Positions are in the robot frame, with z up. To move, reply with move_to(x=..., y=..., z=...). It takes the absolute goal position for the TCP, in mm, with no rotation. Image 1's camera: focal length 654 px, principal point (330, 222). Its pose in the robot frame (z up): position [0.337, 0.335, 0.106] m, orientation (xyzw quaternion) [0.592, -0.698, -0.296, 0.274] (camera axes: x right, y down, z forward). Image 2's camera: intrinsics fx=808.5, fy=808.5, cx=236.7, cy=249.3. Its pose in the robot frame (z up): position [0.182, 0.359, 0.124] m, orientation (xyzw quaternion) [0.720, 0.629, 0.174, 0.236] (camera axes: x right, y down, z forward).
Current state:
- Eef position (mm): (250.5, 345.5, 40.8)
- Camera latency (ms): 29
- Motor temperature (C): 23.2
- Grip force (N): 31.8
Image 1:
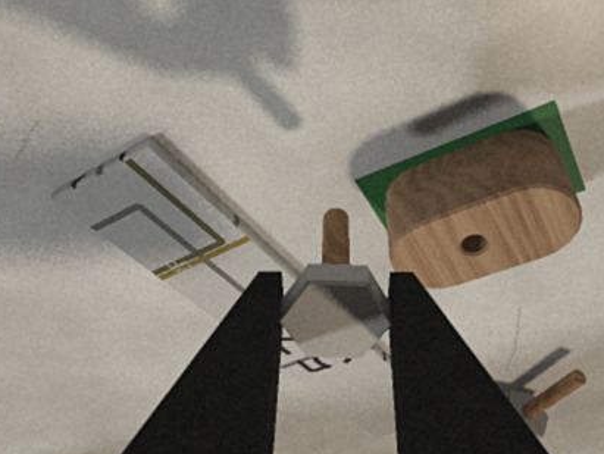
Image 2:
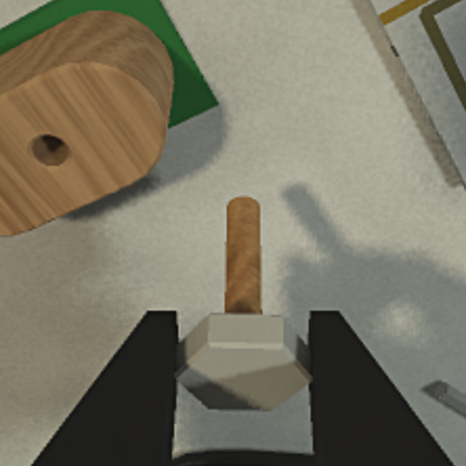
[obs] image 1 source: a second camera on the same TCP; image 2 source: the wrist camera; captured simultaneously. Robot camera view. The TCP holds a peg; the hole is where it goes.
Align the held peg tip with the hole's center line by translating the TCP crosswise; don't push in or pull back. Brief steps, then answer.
Now at (250.5, 345.5, 40.8)
Move by (-12.7, -26.8, 2.0)
x: 250.5 - 12.7 = 237.8
y: 345.5 - 26.8 = 318.7
z: 40.8 + 2.0 = 42.8
=> move_to(x=237.8, y=318.7, z=42.8)
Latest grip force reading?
31.8 N
